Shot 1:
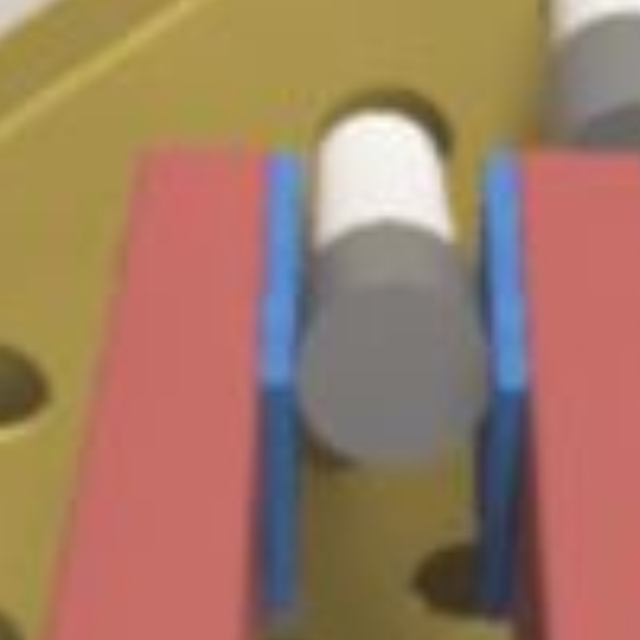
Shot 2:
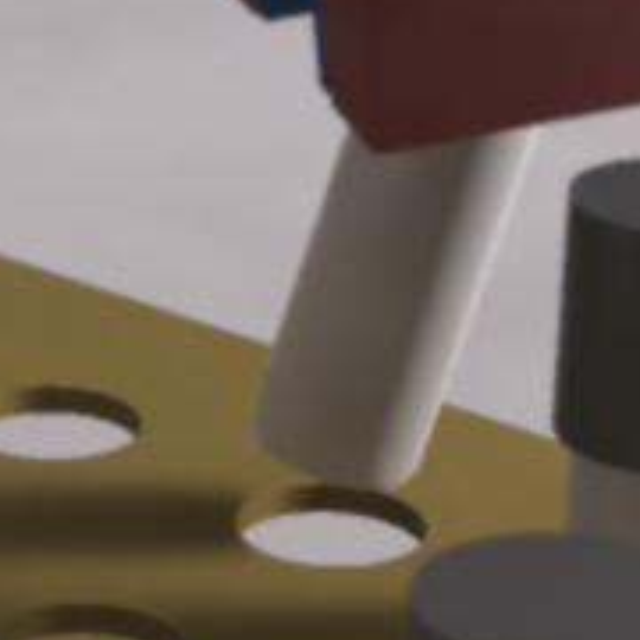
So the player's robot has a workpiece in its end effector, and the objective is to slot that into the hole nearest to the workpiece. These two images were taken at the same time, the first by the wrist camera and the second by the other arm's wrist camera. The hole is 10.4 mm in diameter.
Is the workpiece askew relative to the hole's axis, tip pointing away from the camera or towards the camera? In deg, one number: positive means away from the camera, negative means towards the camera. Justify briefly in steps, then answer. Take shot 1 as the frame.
If it were straight, the workpiece would be seen about 32° from end-on
It's seen about 16° from end-on
Its tail end leans 32 - 16 = 16° towards the camera, so its tip points away from the camera
So: 16
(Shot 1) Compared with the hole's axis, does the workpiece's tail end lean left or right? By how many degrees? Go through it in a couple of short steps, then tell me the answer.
Tip at [376, 172]
30 mm back along its center line: [388, 304]
If it were straight, that would be at [375, 420]
The difference has a component of 12.1 px right
At about 15.93 px/mm, that's 12.1 / 15.93 = 0.8 mm
Its tail end leans asin(0.8 / 30) = 2° that way, so its tip points left
So: right, 2 degrees
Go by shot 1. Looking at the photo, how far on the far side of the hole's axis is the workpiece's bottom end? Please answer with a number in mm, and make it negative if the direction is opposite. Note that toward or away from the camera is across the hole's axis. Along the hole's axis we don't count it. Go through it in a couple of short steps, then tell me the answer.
Shot 1: tip at [376, 172], hole at [385, 144]
Shot 2: tip at [328, 454], hole at [330, 524]
Let g be the gap along the axis, d the offset away from shot 1's camera, and s the offset to the right in shot 1
s ≈ -0.6 mm
In shot 1 it looks 2.1 mm out along the axis: 0.52 g + 0.86 d = 2.1
In shot 2 it looks 3.7 mm out along the axis: 0.91 g - 0.13 d - 0.4 s = 3.7
Solving: g = 3.8 mm, d = 0.1 mm
So: 0.1
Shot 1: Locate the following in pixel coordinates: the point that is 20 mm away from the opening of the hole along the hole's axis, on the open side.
[385, 295]
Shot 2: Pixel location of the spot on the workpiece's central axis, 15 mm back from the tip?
[417, 198]
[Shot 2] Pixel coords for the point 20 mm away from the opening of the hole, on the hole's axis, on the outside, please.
[347, 173]
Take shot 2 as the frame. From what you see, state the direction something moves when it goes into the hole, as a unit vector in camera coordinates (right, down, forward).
[-0.03, 0.92, 0.39]
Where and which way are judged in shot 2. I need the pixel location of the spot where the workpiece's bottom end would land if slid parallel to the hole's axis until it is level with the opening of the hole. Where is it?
[325, 519]
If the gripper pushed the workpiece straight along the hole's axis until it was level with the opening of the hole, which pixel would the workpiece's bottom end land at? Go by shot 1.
[377, 146]
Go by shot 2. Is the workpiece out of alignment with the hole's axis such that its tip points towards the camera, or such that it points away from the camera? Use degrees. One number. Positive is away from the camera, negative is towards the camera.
-3
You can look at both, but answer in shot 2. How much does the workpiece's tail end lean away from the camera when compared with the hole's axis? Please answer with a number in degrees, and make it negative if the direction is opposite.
3
